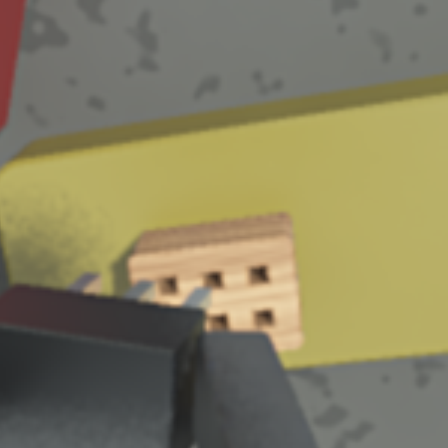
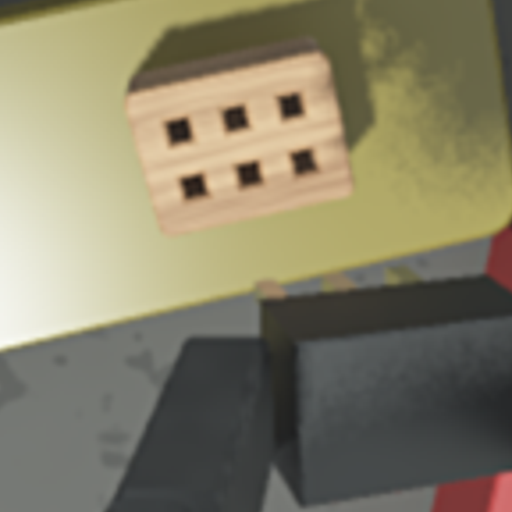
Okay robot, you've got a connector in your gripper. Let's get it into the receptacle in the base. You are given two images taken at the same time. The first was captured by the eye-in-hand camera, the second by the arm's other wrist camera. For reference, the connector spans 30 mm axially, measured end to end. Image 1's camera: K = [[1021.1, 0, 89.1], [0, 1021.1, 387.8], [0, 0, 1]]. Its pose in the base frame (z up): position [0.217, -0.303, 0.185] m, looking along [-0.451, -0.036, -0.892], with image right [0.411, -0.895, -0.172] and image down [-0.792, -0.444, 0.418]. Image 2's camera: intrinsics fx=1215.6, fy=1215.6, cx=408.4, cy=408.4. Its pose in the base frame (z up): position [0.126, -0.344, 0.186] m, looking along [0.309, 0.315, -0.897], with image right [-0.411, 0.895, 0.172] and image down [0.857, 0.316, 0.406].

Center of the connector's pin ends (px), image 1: (146, 315)
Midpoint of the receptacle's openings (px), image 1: (215, 303)
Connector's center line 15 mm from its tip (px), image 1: (110, 355)
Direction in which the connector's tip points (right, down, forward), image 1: [0.35, -0.40, 0.84]
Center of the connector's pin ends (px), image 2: (331, 315)
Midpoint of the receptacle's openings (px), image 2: (242, 146)
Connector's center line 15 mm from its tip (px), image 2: (373, 359)
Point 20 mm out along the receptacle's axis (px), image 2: (250, 180)
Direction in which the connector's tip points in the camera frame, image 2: [-0.35, -0.38, 0.86]
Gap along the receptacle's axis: 38 mm
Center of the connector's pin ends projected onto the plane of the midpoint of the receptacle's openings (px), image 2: (301, 226)
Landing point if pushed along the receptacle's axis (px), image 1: (173, 236)

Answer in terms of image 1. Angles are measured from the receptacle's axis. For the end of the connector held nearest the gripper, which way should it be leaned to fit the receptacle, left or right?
right

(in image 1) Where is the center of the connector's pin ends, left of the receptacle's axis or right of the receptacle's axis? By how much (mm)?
Left, 10 mm

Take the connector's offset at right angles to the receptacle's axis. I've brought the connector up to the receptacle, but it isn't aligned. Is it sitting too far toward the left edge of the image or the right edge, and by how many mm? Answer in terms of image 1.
The left edge, 10 mm

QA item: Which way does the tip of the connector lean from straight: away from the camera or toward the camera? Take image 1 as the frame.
The tip leans 3° toward the camera.

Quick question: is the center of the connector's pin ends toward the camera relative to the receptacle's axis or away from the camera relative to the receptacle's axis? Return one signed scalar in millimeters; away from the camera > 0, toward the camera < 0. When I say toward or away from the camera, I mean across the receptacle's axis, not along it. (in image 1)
-10

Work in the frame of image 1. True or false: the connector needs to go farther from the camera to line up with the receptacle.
True

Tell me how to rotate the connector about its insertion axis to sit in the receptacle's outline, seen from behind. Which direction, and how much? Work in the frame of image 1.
Counterclockwise, 11 degrees

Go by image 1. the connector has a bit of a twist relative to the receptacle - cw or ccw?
cw
